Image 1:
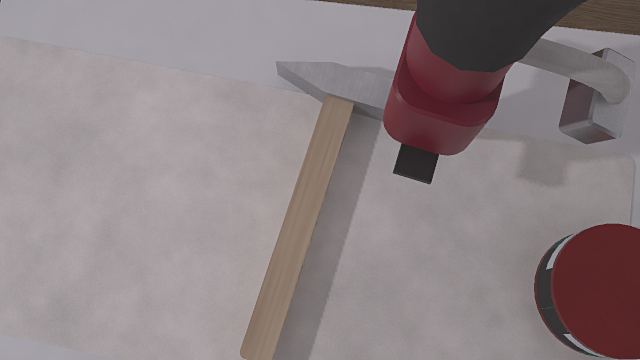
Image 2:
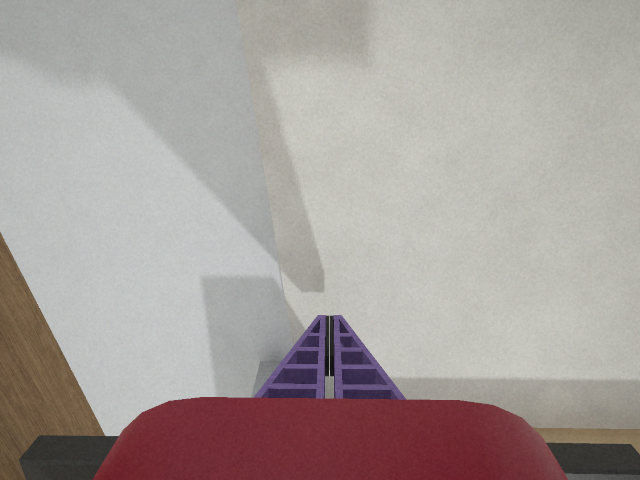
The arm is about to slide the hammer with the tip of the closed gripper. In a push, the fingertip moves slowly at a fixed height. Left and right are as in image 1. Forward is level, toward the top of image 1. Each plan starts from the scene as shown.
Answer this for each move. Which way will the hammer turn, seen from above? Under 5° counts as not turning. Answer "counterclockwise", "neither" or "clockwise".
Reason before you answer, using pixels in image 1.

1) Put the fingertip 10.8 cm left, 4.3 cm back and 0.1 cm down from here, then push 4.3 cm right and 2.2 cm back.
Center of mass: [342, 104]
Path: [269, 187] to [330, 219]
Looking along the push, its line passes 7.8 cm right of the center of mass.
Pushing on the right turns it counterclockwise.
Answer: counterclockwise

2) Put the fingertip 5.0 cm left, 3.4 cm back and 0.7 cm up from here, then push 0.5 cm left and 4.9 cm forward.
Center of mass: [342, 104]
Path: [350, 173] to [342, 106]
The line of the push goes through the center of mass.
The fingertip meets that side 67° from head-on, so it slides along it, and the force ends up left of the center of mass.
That turns it clockwise.
Answer: clockwise

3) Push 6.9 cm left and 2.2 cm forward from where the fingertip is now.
Center of mass: [342, 104]
Path: [419, 129] to [323, 101]
The line of the push goes through the center of mass.
That leaves almost no lever to turn it.
Answer: neither
